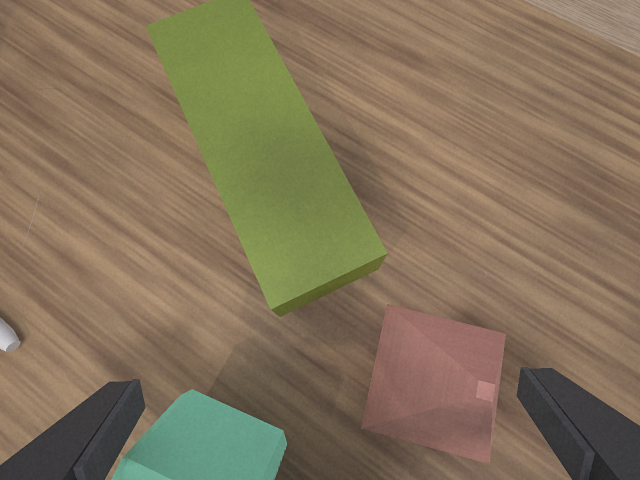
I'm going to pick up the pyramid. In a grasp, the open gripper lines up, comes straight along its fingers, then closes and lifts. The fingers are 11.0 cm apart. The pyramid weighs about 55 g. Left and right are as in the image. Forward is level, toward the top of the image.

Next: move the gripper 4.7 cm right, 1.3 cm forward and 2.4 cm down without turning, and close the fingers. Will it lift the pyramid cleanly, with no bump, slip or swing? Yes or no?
No

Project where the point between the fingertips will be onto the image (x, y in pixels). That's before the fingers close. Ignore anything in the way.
(462, 344)

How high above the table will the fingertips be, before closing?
3.6 cm

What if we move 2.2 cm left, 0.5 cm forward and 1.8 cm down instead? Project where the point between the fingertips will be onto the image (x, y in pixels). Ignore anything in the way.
(265, 366)

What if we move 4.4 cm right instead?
(479, 387)

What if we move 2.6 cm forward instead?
(329, 299)

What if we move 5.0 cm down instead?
(329, 377)
